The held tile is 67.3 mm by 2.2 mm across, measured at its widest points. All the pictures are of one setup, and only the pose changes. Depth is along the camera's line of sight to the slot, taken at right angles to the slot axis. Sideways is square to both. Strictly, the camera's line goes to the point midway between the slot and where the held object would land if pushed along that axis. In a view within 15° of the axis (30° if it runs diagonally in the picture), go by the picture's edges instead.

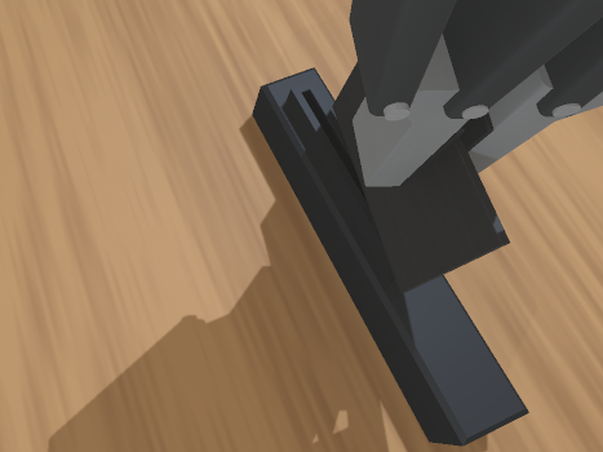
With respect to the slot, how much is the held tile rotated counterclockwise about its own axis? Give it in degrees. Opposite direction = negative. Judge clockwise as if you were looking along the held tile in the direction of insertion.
-11
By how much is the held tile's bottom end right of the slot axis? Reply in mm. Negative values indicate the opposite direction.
3
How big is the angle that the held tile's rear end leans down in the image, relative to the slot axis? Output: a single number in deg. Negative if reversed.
0
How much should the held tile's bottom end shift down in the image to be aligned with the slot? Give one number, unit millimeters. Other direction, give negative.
-8
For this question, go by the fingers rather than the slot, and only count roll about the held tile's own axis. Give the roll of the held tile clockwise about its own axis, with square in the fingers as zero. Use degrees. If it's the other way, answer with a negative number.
-9
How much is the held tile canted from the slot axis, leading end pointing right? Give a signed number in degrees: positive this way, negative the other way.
0

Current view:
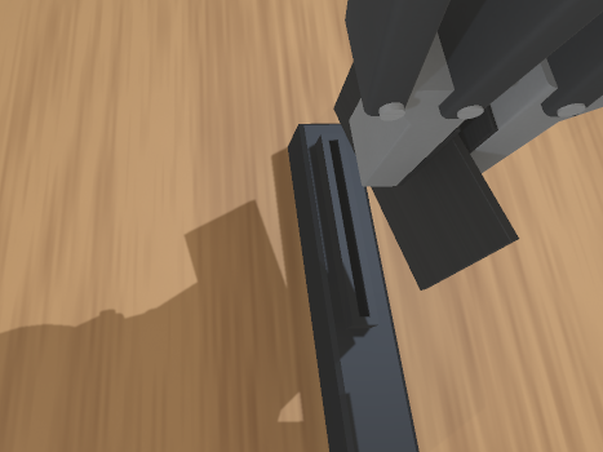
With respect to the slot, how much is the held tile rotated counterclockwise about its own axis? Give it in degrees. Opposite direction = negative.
14
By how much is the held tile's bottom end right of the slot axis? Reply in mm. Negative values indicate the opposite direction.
2
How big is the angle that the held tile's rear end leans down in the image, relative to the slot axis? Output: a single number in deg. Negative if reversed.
0
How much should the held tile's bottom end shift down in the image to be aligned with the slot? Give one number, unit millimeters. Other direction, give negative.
2
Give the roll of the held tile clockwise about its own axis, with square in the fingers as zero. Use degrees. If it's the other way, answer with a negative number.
-14
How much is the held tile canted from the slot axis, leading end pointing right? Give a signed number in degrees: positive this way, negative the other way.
4

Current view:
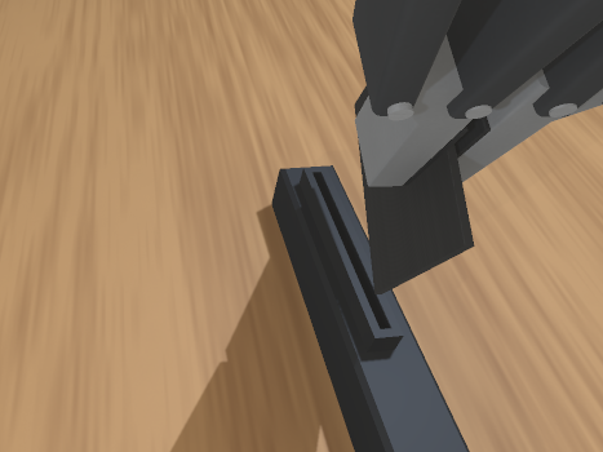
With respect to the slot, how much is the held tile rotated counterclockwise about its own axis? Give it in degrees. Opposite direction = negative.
-9
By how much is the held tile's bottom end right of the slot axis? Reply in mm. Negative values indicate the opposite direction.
0
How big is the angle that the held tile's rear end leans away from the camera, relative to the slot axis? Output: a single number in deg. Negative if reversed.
-19
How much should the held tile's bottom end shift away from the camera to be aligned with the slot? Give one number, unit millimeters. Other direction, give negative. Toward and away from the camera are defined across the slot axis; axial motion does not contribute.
-4
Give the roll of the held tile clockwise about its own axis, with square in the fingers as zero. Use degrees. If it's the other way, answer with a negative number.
5
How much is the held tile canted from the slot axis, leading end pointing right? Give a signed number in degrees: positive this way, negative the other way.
-10

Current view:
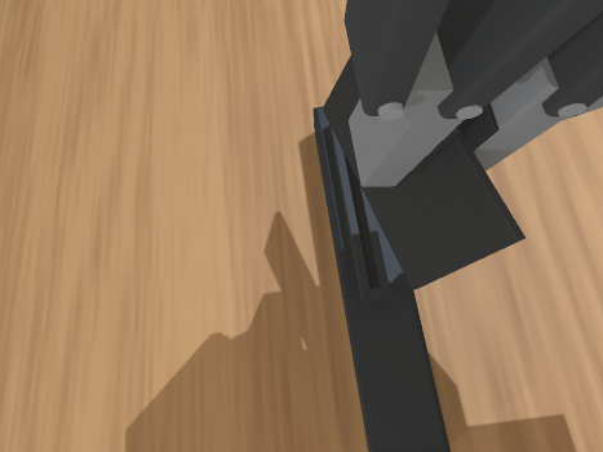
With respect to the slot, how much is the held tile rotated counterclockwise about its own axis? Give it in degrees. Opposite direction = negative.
16
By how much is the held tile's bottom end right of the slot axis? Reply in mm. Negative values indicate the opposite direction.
3
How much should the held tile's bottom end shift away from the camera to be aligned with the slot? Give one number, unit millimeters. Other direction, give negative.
7
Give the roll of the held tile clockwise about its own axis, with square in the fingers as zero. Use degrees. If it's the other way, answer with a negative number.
-16
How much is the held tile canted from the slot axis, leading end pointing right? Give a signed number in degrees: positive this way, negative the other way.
-15

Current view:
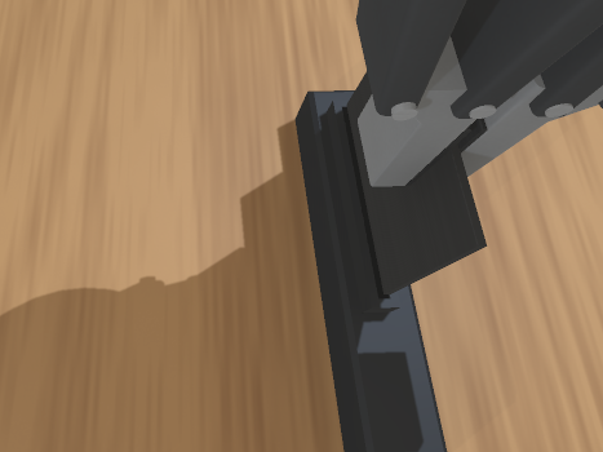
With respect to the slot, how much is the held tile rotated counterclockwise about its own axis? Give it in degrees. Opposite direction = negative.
0
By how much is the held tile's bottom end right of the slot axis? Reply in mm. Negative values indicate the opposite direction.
0
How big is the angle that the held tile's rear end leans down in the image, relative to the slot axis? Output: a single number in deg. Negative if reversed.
0
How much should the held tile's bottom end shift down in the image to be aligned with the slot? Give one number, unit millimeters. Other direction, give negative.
0
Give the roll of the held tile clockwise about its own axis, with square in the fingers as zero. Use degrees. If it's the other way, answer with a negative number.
0
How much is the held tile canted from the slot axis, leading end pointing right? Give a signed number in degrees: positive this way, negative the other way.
0

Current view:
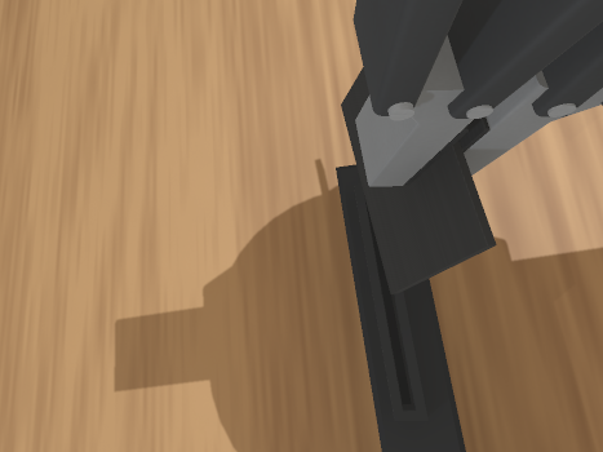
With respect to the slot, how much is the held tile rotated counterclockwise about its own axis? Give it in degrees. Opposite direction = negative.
4
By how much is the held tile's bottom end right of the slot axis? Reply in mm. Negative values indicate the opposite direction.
-2
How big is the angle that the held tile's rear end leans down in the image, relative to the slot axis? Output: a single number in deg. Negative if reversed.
-5
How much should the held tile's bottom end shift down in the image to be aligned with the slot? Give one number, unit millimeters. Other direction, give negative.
32
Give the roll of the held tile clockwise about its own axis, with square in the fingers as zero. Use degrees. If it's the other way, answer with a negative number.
-4
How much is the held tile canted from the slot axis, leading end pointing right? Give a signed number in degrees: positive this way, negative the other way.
-20

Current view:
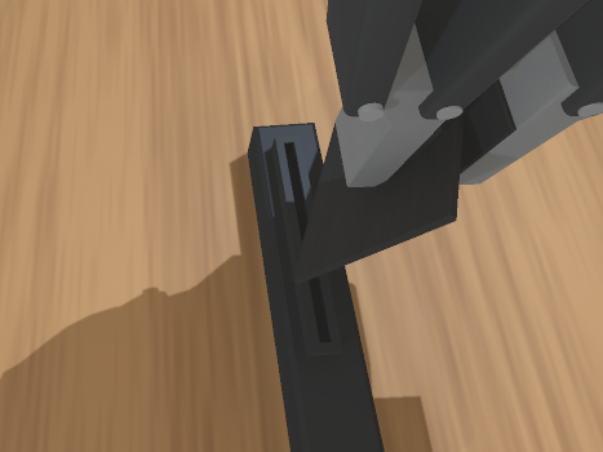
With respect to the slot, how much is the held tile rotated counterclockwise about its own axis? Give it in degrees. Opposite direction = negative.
-28
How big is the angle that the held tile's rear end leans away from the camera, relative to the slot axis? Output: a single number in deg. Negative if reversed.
18
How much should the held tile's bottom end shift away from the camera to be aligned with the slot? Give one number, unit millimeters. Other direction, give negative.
-11
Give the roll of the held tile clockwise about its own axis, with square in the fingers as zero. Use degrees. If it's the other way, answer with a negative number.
26
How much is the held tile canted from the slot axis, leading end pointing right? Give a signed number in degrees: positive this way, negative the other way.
-20
